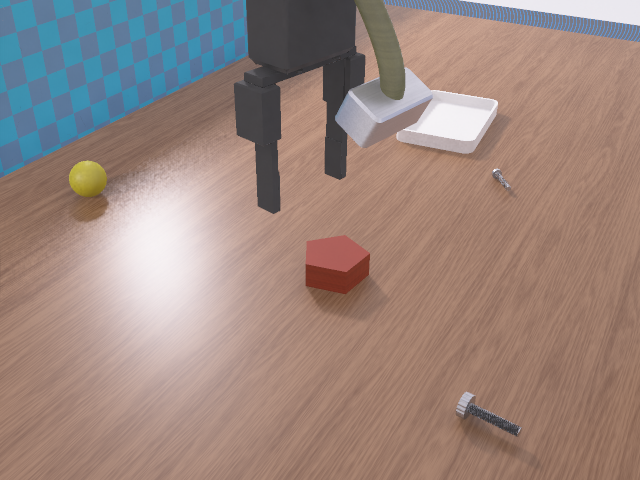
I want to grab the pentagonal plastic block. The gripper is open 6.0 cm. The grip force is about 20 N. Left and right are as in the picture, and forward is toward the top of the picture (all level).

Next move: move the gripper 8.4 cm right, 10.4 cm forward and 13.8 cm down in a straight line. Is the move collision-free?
Yes.
